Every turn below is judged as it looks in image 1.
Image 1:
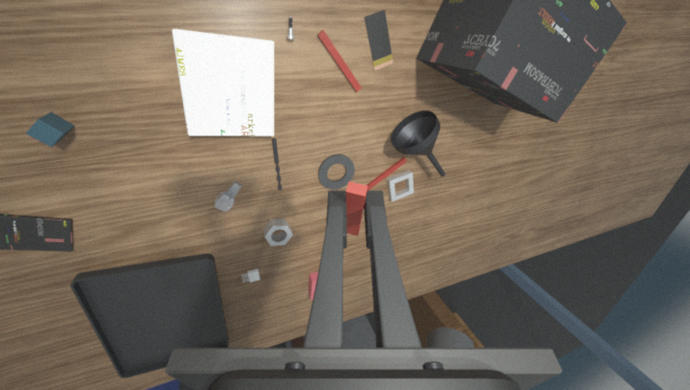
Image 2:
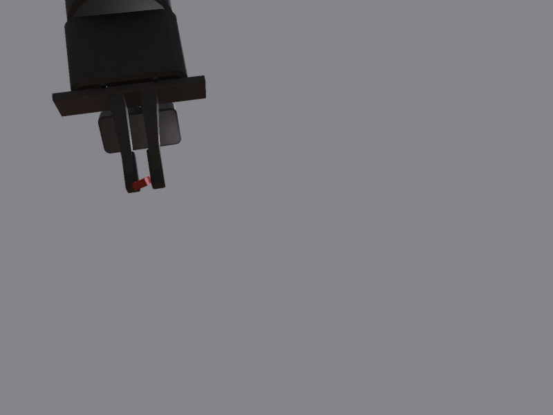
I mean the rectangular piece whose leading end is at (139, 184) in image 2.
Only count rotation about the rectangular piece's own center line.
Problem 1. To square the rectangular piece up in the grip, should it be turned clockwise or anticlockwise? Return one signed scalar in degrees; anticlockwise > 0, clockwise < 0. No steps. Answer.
14
